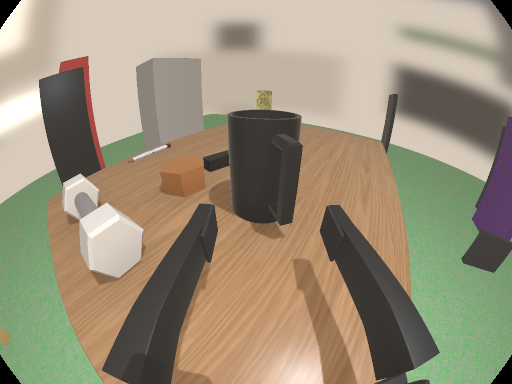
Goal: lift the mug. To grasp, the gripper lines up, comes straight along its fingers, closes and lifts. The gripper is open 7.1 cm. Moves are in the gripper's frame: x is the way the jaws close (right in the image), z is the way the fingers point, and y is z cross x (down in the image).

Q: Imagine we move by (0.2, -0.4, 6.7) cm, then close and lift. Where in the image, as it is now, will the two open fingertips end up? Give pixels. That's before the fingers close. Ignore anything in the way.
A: (230, 169) and (305, 171)

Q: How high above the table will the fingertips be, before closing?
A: 5.5 cm

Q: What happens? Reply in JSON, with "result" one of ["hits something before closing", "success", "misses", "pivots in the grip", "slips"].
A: {"result": "success"}
